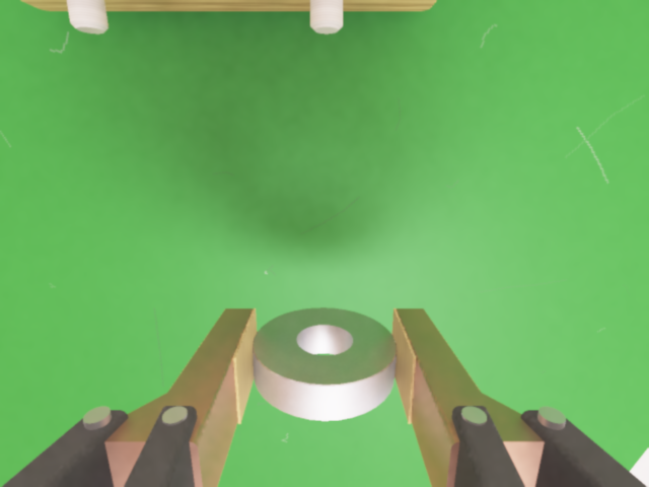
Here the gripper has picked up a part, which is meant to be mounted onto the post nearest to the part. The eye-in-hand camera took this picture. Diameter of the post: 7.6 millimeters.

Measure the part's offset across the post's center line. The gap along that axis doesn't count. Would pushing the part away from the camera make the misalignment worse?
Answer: Yes

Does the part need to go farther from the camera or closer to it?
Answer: Closer to the camera, by 8.1 mm.
